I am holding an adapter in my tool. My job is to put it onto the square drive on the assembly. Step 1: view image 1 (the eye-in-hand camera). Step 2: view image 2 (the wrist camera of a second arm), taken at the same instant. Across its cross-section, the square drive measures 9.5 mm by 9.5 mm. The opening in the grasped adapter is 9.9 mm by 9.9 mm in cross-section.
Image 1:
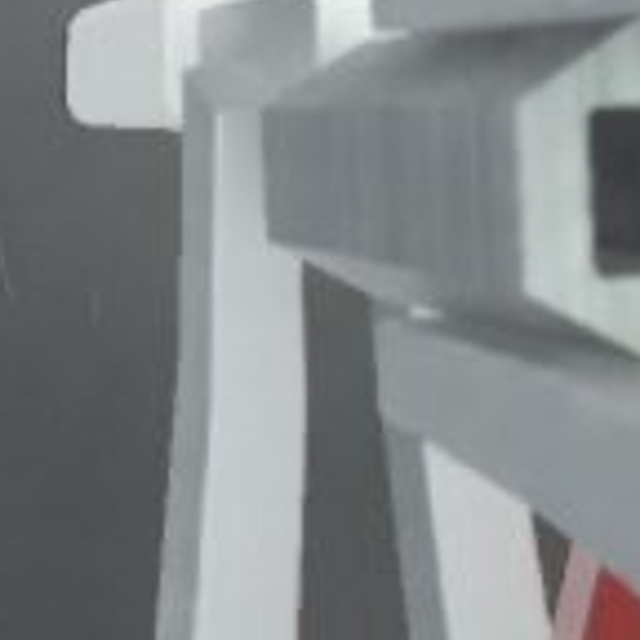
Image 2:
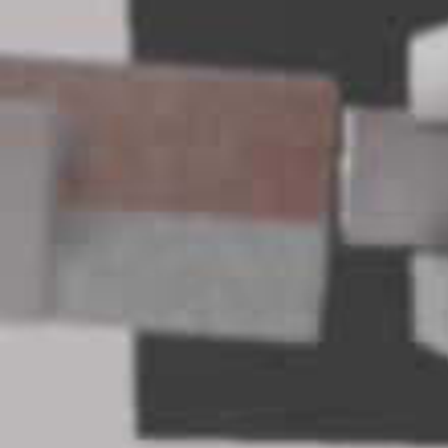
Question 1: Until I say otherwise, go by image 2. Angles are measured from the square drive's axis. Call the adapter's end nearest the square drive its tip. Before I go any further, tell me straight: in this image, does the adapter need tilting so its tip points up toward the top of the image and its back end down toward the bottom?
Yes

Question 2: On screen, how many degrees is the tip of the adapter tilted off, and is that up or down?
2°, down

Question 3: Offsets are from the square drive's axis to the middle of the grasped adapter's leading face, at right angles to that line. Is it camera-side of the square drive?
Yes.

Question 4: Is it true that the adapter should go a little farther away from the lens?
Yes

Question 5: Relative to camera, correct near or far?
Far

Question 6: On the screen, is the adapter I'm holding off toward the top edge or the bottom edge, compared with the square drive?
bottom

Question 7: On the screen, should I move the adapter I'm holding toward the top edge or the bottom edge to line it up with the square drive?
top
